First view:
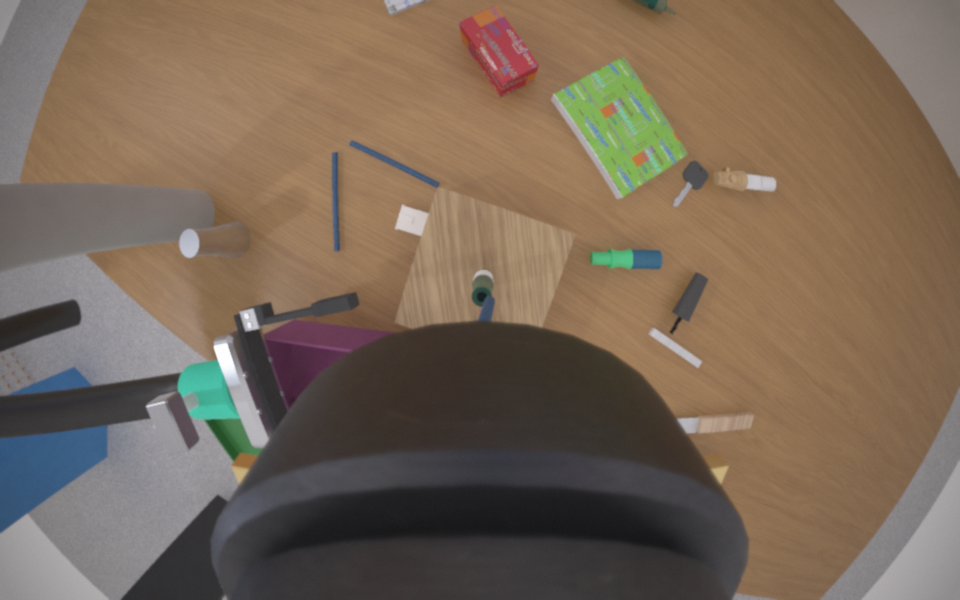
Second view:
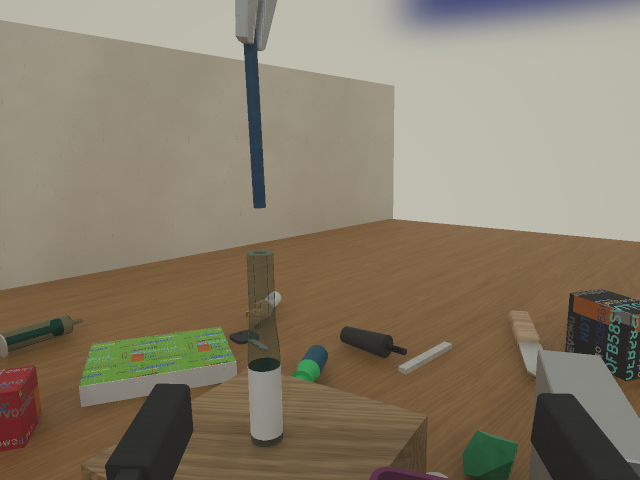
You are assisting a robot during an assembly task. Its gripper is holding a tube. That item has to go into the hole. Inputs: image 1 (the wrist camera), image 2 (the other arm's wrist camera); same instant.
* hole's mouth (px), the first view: (481, 296)
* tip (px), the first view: (490, 300)
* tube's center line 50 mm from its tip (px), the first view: (484, 319)
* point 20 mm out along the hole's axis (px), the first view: (481, 302)
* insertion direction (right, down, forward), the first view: [0.02, -0.17, 0.99]
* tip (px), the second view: (259, 207)
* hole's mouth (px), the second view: (259, 252)
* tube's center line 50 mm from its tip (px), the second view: (253, 100)
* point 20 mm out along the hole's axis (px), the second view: (258, 211)
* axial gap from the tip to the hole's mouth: 21.4 mm
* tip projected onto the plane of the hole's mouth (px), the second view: (261, 250)
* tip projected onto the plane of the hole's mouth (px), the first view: (489, 295)
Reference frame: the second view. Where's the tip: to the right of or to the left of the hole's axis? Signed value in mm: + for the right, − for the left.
+0.8
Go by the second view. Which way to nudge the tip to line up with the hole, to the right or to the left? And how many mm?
left, 0.8 mm
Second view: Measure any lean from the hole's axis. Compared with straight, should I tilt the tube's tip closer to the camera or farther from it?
Closer to the camera.
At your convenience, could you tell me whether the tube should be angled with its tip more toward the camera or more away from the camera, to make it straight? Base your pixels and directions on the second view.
Toward
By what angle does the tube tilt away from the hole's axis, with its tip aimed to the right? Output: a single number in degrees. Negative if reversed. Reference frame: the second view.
+1
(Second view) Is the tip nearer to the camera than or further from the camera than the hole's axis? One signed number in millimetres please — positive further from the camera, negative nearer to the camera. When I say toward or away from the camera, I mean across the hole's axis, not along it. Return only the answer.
+5.2
